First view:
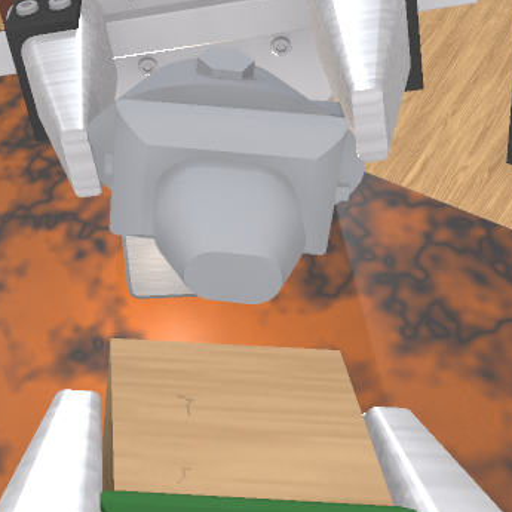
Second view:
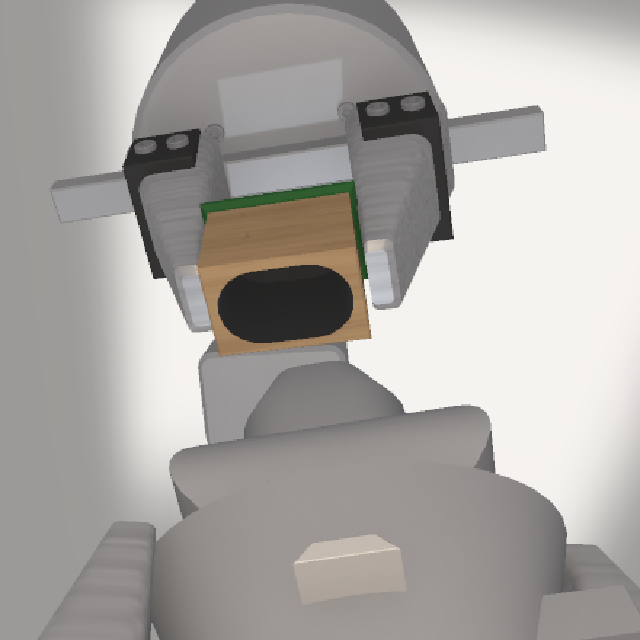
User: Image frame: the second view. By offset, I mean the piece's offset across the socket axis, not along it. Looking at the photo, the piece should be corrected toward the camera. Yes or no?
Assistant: Yes
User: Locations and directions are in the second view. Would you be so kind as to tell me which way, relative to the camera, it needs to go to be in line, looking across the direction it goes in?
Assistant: Toward the camera
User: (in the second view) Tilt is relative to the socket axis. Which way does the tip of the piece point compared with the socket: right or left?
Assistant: Left
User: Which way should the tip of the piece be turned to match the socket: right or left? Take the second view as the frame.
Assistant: Right
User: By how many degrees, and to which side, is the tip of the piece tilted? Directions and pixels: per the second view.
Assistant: 5° to the left
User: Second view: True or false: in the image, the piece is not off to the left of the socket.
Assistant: True
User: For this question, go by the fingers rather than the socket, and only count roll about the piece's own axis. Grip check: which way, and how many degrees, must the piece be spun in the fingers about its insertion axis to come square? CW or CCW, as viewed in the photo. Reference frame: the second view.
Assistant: CW 14°
